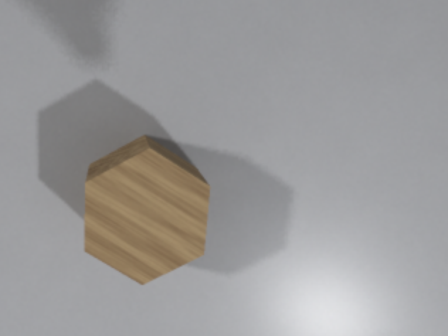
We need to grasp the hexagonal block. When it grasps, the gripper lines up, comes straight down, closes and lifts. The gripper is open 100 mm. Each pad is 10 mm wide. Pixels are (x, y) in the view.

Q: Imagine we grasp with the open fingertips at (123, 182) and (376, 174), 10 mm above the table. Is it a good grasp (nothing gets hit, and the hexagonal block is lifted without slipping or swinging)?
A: No
